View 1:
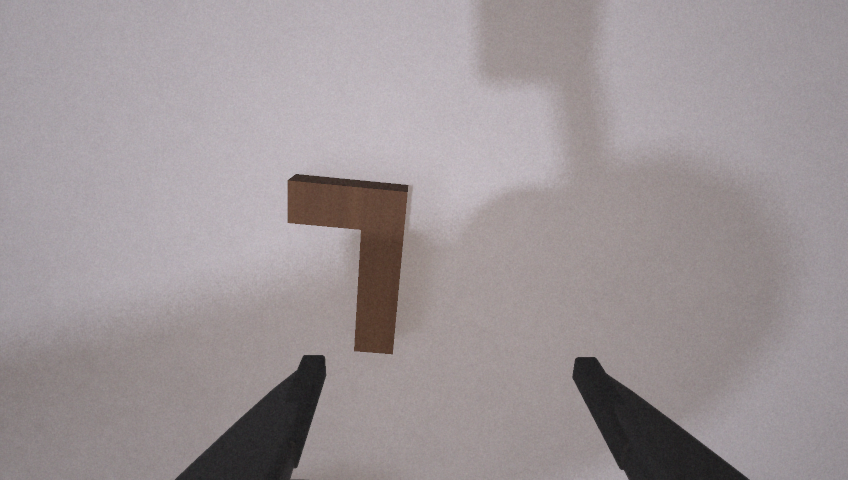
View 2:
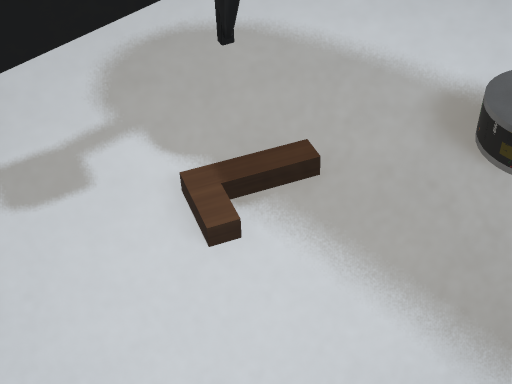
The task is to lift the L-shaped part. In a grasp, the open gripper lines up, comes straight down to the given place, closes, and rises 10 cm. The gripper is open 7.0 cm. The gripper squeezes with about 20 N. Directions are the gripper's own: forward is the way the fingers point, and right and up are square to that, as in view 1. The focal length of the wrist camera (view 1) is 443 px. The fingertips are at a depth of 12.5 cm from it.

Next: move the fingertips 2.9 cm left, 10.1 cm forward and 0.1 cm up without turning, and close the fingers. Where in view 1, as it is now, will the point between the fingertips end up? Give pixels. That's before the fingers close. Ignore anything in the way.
(378, 241)

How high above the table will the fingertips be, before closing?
0.9 cm

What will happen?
It's held firmly, and lifts cleanly.

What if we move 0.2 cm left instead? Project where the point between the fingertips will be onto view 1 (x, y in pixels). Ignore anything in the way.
(442, 366)

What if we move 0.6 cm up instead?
(450, 349)

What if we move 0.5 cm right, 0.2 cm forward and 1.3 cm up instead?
(468, 321)

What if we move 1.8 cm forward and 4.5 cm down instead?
(442, 443)
